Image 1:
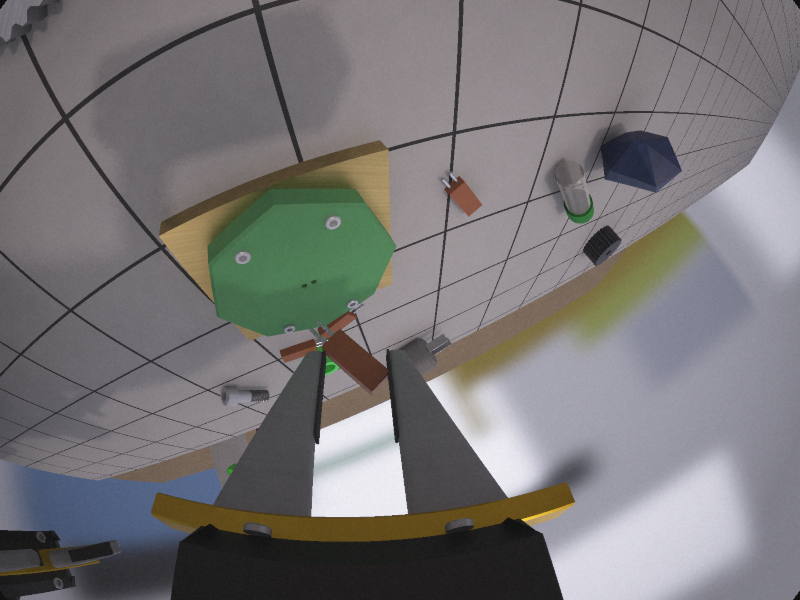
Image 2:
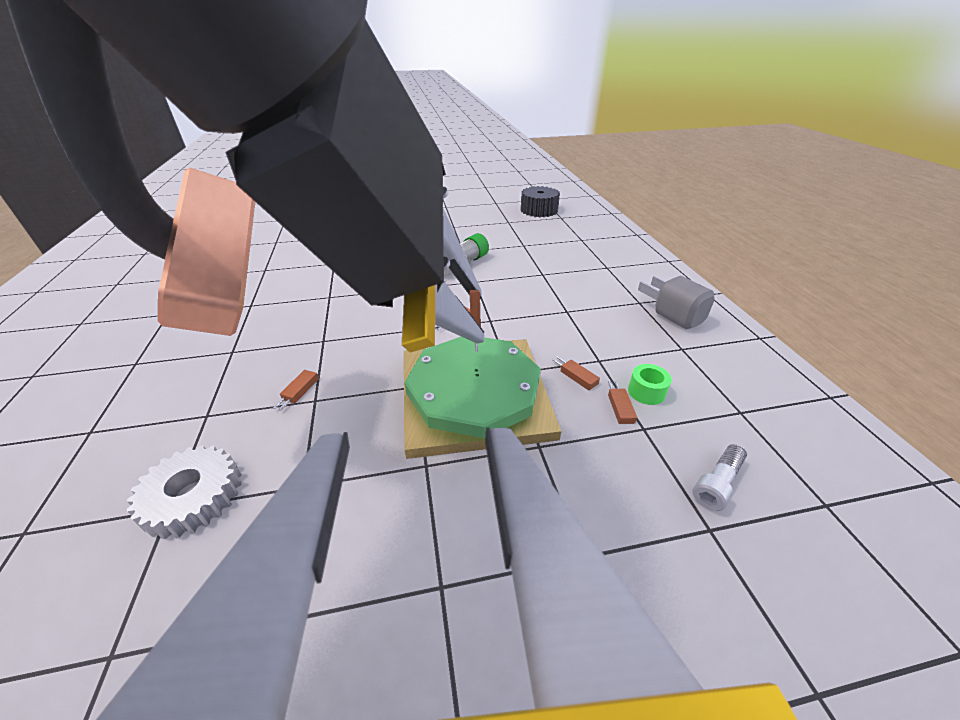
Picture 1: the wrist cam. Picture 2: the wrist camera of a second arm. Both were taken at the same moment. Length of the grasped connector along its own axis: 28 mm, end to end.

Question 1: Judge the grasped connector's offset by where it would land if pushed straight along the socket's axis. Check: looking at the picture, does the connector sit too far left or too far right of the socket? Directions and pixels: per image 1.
Too far left
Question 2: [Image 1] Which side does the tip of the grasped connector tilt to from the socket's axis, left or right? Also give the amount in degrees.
left, 25°
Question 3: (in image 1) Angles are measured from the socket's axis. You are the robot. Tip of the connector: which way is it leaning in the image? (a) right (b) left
b
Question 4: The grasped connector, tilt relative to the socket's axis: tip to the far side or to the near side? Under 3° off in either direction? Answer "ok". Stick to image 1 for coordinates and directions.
ok
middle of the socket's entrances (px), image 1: (309, 284)
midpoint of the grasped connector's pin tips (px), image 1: (314, 325)
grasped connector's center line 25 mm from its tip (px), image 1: (374, 378)
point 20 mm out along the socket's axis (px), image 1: (327, 333)
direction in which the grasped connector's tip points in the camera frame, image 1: [-0.77, -0.57, 0.30]
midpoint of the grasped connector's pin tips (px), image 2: (476, 350)
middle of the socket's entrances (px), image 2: (476, 372)
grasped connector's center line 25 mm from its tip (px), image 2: (474, 296)
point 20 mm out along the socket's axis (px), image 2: (476, 339)
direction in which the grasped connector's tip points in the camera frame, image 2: [0.03, 0.97, 0.26]
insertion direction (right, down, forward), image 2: [0.01, 0.77, 0.64]
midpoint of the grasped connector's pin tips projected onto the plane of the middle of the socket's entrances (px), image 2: (476, 376)
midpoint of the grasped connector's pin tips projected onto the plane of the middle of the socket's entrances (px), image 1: (301, 286)
